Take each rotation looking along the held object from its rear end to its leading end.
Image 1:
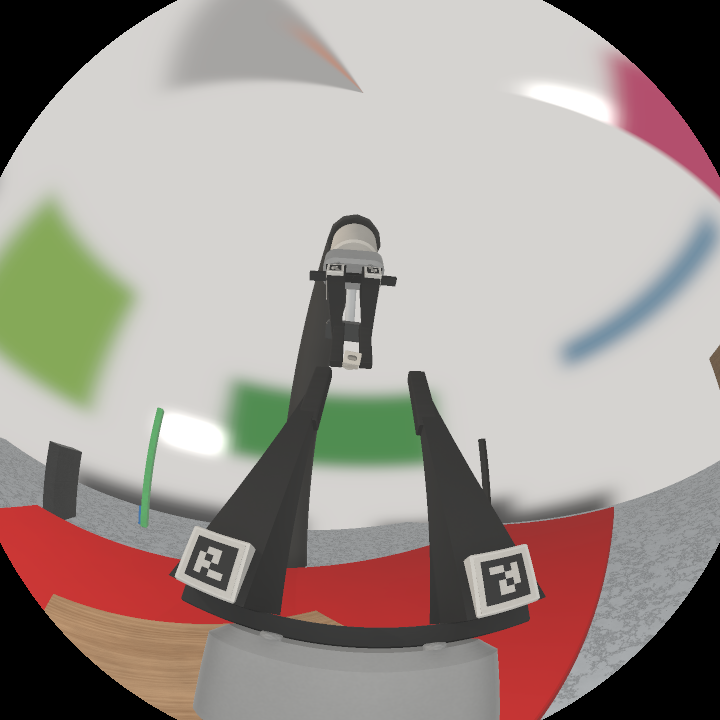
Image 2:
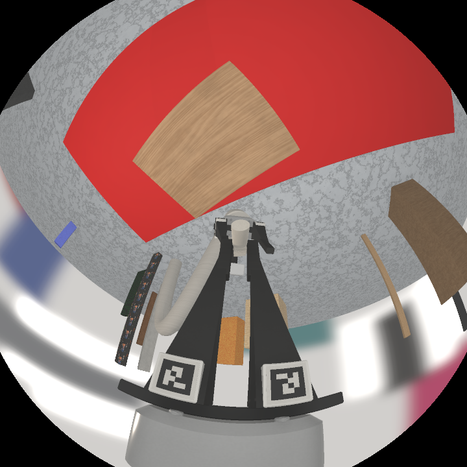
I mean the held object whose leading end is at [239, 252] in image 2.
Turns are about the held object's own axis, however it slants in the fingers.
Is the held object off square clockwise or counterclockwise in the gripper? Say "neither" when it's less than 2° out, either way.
Counterclockwise

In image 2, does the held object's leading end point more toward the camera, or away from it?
Away

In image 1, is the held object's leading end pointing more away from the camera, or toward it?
Toward
